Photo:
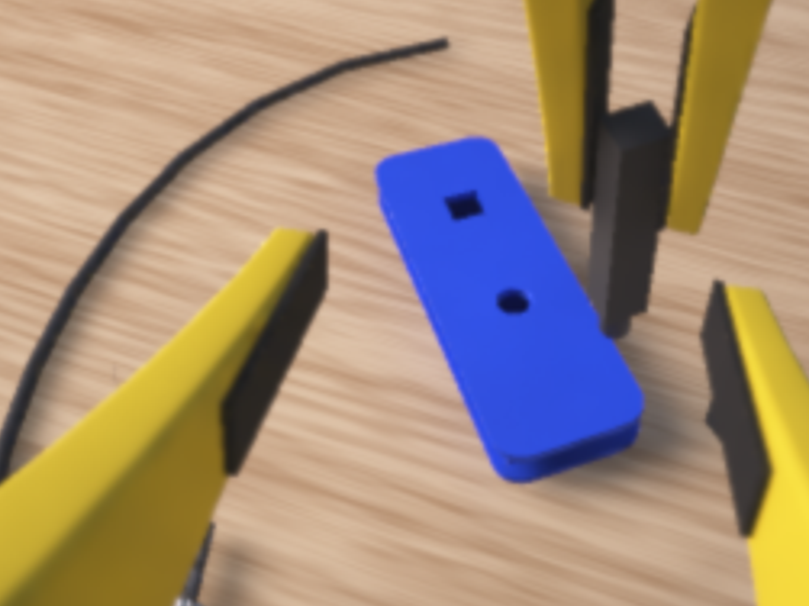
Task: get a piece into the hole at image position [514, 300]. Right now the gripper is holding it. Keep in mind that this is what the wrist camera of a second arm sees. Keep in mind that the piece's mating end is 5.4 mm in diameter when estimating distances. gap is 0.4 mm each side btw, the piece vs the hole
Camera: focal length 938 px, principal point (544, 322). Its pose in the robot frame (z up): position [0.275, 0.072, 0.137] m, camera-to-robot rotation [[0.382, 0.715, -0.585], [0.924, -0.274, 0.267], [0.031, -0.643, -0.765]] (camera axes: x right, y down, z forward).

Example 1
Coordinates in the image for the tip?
(614, 326)
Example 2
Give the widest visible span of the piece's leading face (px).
33 px
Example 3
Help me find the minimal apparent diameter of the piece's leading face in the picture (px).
27 px
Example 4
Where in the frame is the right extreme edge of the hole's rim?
(531, 302)
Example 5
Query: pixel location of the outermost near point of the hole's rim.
(513, 313)
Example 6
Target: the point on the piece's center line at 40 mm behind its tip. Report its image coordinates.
(632, 156)
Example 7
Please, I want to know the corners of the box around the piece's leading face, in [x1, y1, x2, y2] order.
[597, 313, 630, 340]
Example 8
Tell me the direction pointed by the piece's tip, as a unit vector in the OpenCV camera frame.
[0.00, 0.56, 0.83]
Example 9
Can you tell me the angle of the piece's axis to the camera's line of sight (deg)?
34°
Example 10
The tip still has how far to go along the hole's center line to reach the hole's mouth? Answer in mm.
9.0 mm
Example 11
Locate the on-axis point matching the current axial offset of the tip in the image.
(514, 266)
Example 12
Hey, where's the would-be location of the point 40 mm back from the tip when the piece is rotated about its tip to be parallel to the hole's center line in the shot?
(640, 134)
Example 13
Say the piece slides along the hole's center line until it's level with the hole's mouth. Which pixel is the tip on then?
(609, 360)
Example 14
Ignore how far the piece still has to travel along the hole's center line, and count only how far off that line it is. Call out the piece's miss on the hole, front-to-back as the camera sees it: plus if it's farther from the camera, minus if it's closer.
-12.1 mm
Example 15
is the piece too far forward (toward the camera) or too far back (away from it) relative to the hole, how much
too far forward, 12.1 mm
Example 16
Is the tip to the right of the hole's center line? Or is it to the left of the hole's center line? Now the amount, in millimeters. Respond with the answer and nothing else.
right, 17.6 mm
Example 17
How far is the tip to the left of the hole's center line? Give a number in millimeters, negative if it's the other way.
-17.6
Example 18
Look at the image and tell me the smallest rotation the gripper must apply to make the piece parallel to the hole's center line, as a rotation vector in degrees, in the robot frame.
[-4, -5, 0]
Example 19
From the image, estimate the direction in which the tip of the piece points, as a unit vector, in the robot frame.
[-0.09, 0.07, -0.99]
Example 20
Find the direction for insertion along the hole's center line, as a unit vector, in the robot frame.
[0.00, 0.00, -1.00]
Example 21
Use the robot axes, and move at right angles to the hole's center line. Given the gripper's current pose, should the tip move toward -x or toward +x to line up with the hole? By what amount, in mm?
-x, 18.6 mm
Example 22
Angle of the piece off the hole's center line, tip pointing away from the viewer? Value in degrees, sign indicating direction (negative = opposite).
6
